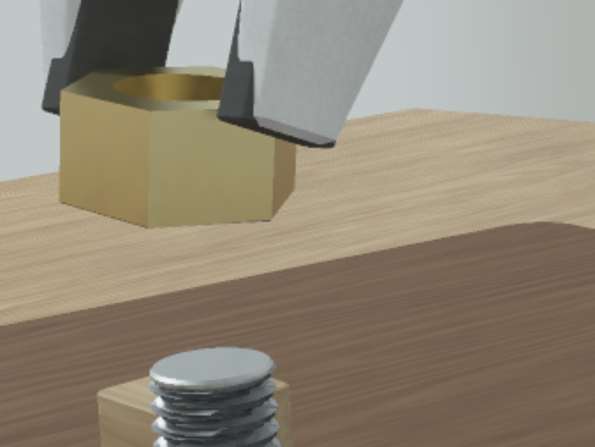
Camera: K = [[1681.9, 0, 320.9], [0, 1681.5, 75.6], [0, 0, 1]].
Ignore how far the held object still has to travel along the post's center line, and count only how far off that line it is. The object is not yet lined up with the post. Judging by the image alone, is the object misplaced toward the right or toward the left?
Toward the left
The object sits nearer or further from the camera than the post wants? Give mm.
Nearer, 2.2 mm.
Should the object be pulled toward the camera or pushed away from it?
pushed
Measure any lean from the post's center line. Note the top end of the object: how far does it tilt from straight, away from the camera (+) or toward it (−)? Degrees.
-5.2°
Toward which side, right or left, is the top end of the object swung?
right
